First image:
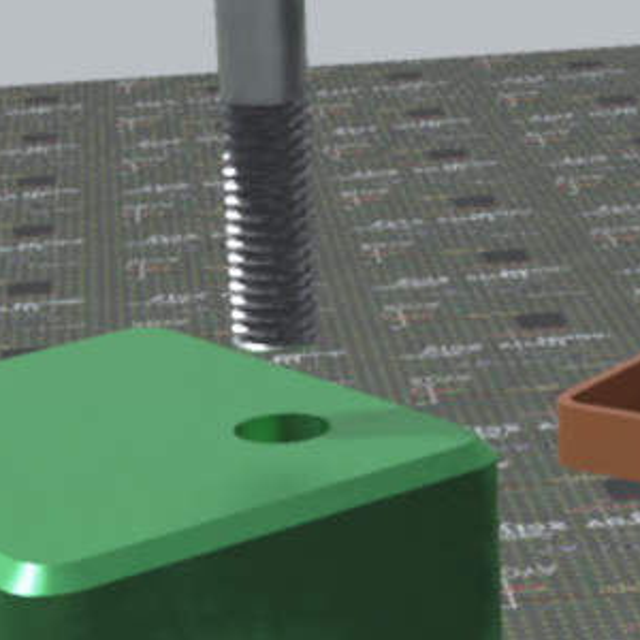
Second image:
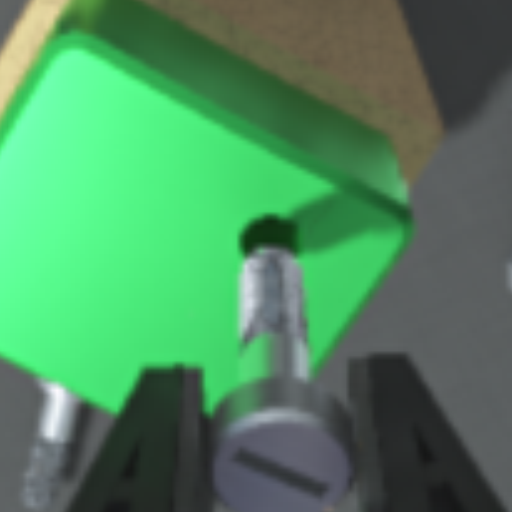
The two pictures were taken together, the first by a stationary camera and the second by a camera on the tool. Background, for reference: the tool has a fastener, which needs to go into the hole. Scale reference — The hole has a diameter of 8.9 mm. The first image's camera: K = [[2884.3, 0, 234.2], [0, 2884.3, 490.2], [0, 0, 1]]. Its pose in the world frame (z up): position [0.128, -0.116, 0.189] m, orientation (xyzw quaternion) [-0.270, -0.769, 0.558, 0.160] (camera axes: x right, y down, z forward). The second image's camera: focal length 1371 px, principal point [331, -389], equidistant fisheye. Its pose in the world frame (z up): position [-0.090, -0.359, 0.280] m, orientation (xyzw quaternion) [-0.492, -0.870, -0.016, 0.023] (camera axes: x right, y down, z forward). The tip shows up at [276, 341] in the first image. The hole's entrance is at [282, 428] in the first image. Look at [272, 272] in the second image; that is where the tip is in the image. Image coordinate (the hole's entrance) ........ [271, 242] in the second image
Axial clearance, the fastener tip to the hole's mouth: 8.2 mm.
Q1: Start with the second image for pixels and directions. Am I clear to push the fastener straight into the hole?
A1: Yes. It's lined up and straight, so guide it straight in.
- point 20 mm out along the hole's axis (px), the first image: [271, 210]
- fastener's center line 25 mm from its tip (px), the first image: [262, 61]
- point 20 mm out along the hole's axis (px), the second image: [273, 314]
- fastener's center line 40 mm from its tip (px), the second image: [280, 446]
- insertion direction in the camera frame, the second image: [-0.06, -0.01, 1.00]
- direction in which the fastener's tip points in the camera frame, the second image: [-0.06, -0.01, 1.00]
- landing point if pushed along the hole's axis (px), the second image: [271, 245]
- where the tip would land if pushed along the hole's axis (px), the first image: [281, 429]
